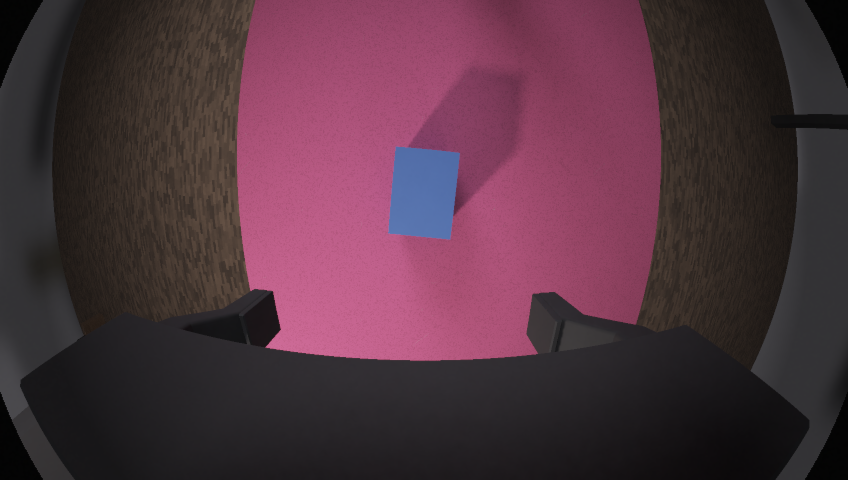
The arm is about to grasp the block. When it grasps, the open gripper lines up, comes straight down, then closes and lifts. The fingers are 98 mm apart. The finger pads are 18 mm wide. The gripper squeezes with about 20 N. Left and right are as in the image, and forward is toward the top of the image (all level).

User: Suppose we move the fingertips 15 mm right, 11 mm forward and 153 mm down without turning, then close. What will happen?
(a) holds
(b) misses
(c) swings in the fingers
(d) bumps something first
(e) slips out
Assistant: a

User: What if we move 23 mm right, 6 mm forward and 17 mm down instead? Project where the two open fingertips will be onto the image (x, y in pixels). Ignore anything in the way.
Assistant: [340, 284] and [564, 281]

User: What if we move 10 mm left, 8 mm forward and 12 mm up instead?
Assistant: [238, 302] and [515, 311]

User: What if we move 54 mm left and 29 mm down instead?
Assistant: [222, 279] and [393, 287]

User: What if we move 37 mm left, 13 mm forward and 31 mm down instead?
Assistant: [242, 256] and [429, 259]
